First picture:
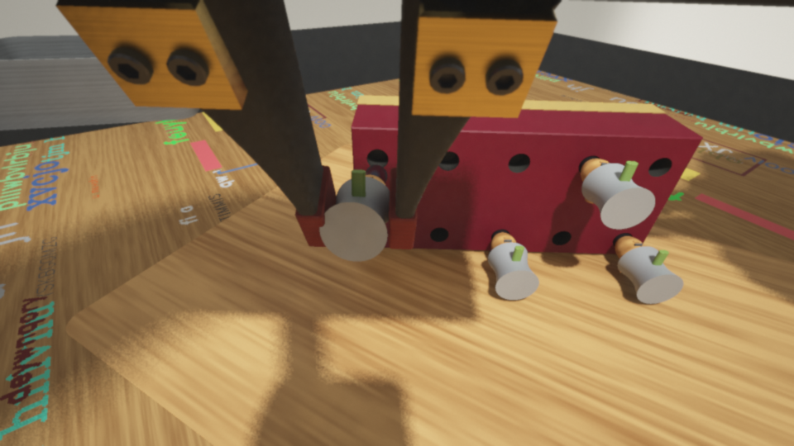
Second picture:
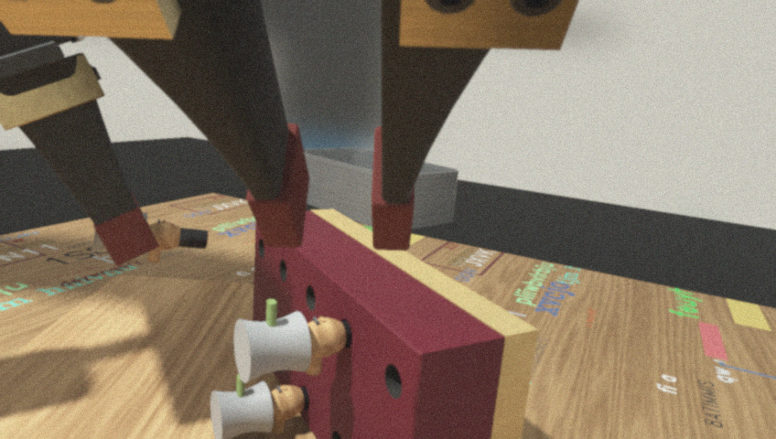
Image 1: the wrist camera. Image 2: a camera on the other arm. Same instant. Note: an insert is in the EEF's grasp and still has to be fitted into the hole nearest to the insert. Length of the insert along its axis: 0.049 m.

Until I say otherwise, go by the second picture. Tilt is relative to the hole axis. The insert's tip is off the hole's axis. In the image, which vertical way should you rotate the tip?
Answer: Up
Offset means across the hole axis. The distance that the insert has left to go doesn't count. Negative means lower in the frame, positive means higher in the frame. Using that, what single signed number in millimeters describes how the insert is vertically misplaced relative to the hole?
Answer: +6.4 mm
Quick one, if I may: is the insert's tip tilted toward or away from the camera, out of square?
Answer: Toward
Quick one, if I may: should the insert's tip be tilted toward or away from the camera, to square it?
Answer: Away
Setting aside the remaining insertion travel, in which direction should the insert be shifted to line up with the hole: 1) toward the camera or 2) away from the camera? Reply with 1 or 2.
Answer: 2
